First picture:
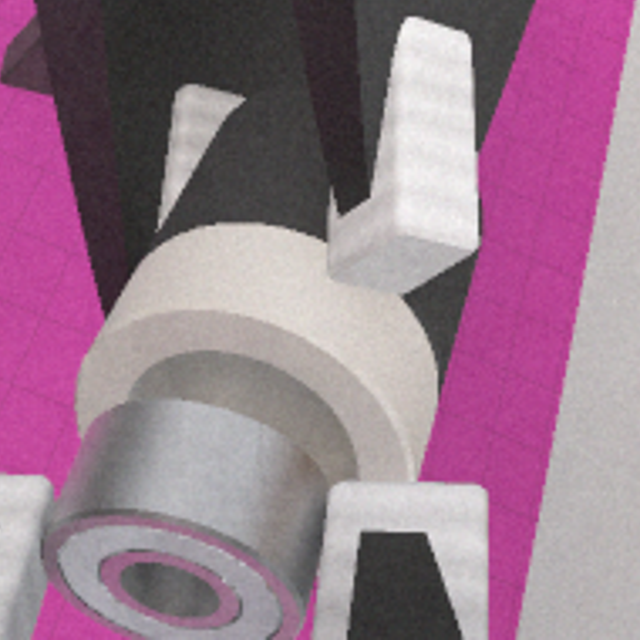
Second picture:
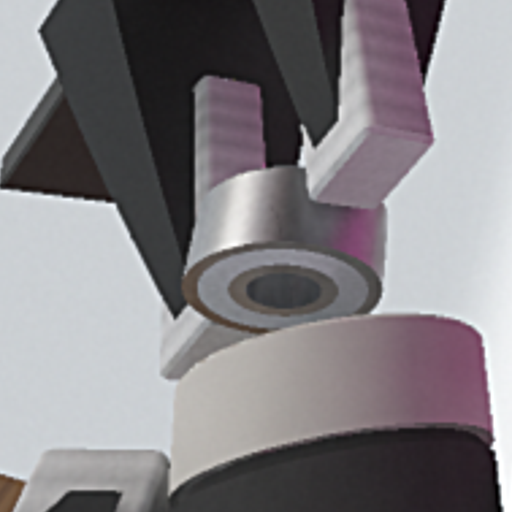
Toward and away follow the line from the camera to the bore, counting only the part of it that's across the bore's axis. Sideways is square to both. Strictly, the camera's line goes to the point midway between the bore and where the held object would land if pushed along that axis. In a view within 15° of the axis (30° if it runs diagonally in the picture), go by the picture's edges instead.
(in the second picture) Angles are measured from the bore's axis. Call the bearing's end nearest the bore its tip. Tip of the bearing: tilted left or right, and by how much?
Left by 8.6°
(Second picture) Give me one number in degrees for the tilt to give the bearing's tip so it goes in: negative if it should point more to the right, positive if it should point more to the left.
-8.6°
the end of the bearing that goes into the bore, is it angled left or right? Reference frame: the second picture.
left
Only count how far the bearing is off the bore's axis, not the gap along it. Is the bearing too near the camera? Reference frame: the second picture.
Yes
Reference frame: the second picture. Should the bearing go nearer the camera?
No
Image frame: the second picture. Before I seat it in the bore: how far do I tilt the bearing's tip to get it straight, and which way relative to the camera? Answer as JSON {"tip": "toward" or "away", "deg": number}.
{"tip": "away", "deg": 7.6}
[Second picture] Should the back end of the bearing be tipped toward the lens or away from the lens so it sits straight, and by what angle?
Toward the lens, 7.6°
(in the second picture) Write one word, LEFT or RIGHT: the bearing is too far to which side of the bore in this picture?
LEFT
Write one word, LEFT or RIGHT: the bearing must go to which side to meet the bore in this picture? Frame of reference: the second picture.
RIGHT
